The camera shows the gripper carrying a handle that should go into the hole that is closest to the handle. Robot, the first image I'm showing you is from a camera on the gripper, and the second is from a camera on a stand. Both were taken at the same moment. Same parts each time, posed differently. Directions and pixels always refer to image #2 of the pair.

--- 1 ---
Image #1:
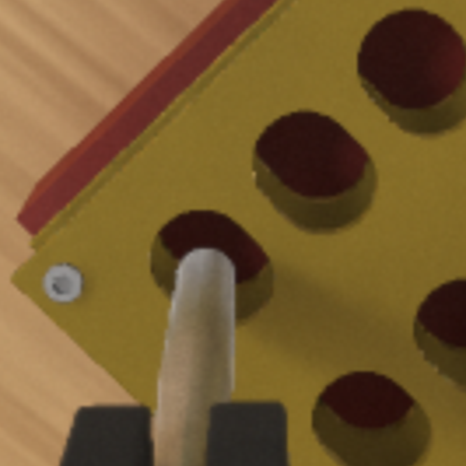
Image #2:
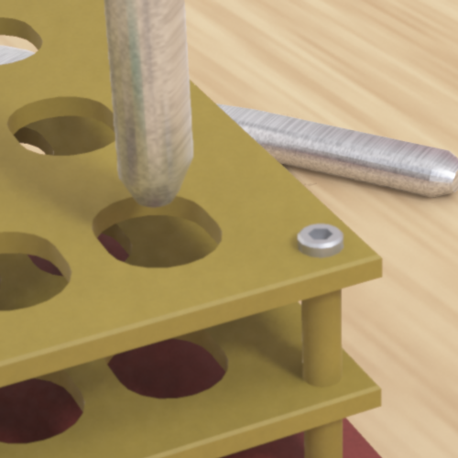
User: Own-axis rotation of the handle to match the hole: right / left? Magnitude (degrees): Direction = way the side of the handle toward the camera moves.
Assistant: Right, 42°
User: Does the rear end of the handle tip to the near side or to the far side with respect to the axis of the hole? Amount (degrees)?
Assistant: 0°
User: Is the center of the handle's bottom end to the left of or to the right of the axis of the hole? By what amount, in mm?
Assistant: Right, 0.5 mm
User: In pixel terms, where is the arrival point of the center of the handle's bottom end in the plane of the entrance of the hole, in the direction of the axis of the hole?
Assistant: [160, 229]

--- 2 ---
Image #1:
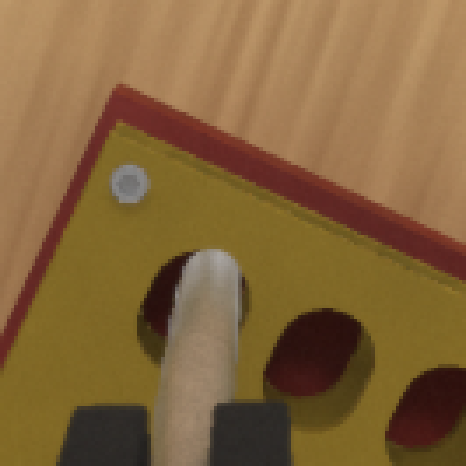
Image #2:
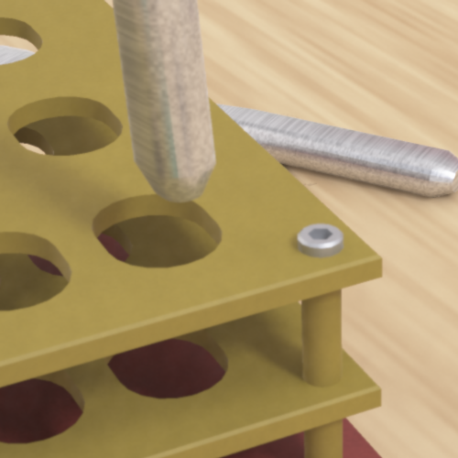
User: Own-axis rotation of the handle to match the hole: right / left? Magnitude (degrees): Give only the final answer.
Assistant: Left, 6°
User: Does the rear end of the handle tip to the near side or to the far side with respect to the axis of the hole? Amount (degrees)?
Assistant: Far side, 6°
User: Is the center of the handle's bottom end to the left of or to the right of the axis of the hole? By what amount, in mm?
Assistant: Right, 3.0 mm
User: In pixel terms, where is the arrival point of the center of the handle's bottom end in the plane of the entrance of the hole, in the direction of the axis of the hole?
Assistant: [182, 251]

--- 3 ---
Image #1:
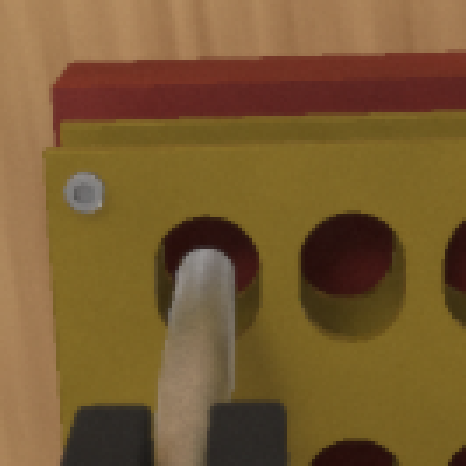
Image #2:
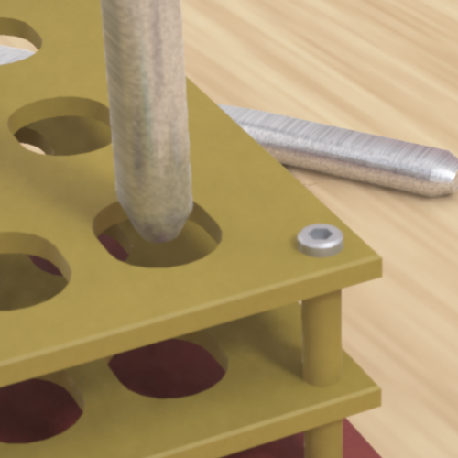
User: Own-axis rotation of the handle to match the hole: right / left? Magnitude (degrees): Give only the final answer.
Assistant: 0°
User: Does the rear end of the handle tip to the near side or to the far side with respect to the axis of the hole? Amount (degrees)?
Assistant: 0°
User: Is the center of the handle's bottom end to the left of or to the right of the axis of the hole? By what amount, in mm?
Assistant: 0.0 mm
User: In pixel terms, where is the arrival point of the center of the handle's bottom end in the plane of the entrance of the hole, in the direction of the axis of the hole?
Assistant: [156, 229]

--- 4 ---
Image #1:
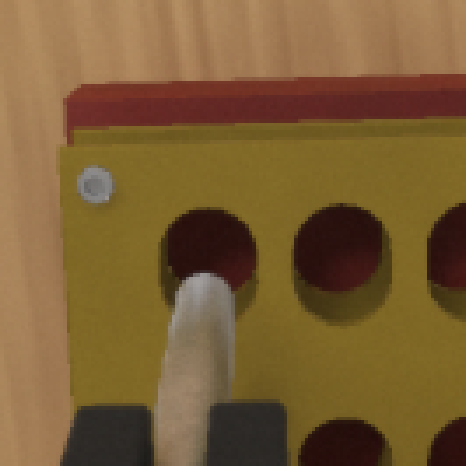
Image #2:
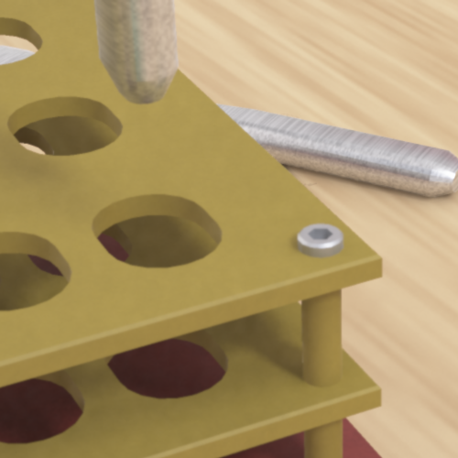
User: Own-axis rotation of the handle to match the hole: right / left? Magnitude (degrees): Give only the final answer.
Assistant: 0°
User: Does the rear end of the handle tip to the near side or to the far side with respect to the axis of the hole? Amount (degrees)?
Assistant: 0°
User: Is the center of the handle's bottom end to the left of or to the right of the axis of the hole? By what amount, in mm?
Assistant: Left, 0.7 mm
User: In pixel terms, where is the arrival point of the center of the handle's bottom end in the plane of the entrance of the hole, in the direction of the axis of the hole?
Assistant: [150, 224]
